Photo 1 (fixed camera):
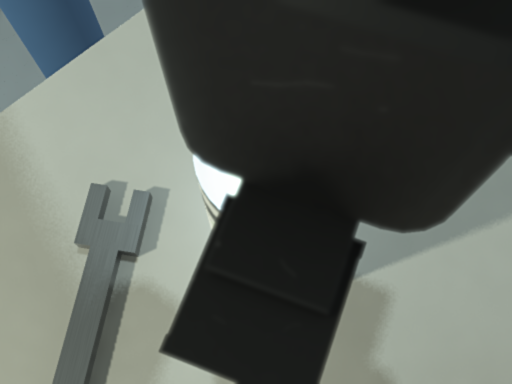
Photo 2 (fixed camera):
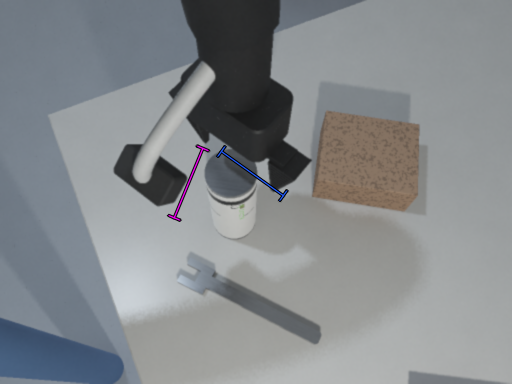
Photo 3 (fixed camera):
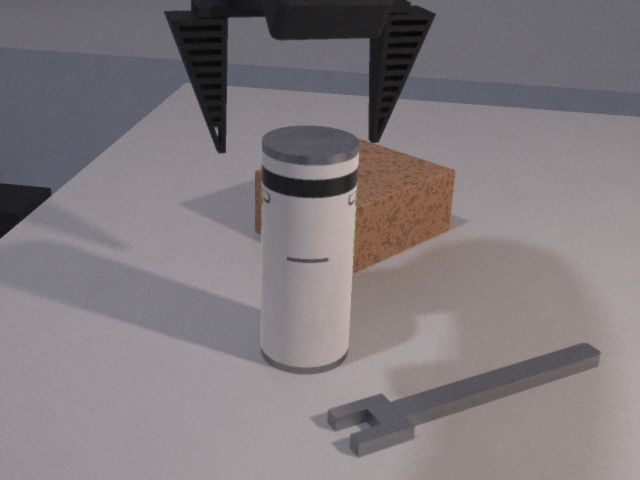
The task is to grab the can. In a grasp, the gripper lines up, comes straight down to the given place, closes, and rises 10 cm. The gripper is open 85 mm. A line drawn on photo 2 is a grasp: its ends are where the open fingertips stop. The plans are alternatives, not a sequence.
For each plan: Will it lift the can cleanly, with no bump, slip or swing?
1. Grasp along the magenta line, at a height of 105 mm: No
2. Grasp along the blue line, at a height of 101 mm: No
